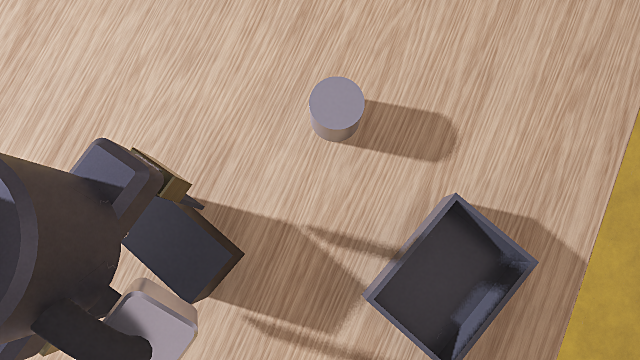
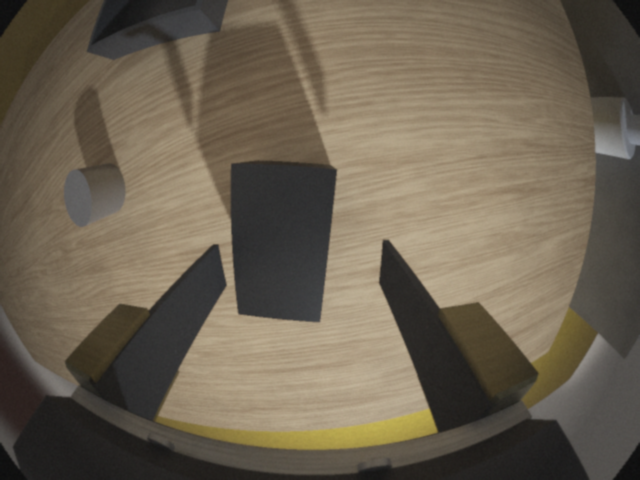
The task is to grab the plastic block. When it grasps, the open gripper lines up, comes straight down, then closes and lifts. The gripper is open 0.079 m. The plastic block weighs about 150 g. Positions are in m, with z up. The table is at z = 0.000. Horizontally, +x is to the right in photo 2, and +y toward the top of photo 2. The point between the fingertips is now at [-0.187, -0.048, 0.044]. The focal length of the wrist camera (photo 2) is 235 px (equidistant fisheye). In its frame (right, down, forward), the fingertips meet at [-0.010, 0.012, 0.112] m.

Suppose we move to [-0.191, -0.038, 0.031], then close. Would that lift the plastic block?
Yes

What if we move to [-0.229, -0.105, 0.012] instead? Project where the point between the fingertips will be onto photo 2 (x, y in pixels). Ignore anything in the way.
[249, 313]

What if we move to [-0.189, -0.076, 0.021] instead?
[300, 288]

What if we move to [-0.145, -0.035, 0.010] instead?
[372, 220]

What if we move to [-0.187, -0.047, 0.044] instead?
[299, 261]

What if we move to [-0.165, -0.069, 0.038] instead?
[341, 293]

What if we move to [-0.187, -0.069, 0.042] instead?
[301, 297]

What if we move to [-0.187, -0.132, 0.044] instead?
[305, 373]
